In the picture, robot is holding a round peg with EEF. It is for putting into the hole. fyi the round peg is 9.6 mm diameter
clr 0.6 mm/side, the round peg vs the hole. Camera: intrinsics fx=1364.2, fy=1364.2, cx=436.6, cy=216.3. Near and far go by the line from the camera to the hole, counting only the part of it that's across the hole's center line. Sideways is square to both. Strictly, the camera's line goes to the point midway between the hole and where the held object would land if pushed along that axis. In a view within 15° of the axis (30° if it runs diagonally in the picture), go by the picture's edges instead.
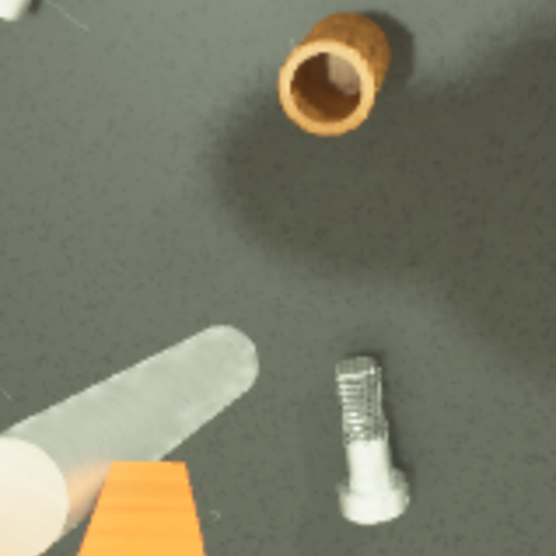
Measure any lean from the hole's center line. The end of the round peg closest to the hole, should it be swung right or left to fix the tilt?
It should be swung left.

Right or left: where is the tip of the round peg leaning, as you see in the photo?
right

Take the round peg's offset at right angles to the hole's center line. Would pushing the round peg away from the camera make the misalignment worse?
Yes

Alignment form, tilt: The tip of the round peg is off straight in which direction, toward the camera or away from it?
The tip is off straight by 13° away from the camera.

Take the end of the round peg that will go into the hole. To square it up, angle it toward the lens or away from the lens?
Toward the lens

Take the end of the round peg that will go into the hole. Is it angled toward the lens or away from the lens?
Away from the lens
